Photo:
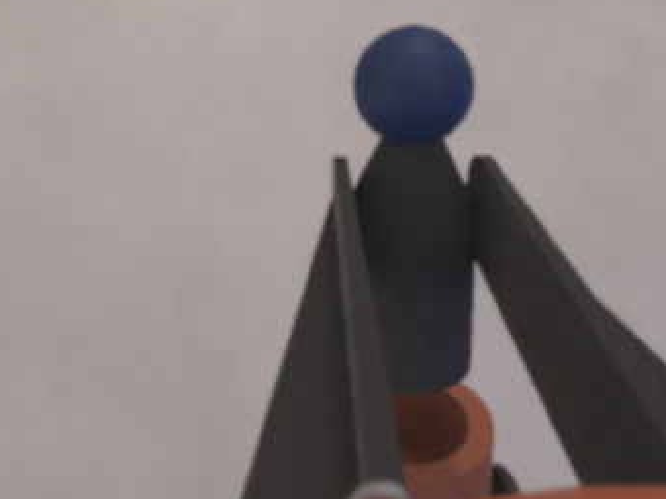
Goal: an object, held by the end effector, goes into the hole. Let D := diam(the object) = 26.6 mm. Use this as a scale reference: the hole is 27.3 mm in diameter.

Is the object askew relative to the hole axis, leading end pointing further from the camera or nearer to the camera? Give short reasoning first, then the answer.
If it were straight, the object would be seen about 54° from end-on
It's seen about 58° from end-on
Its back end leans 58 - 54 = 4° further from the camera, so its leading end points nearer to the camera
Answer: nearer
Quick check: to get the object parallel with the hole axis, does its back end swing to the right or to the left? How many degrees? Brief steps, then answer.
Leading end at (407, 359)
50 mm back along its center line: (412, 135)
If it were straight, that would be at (413, 142)
The difference has a component of 1.7 px to the left
At about 5.13 px/mm, that's 1.7 / 5.13 = 0.3 mm
Its back end leans asin(0.3 / 50) = 0° that way
Answer: 0°
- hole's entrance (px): (406, 418)
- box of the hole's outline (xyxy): [345, 378, 469, 464]
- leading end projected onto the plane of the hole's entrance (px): (406, 418)
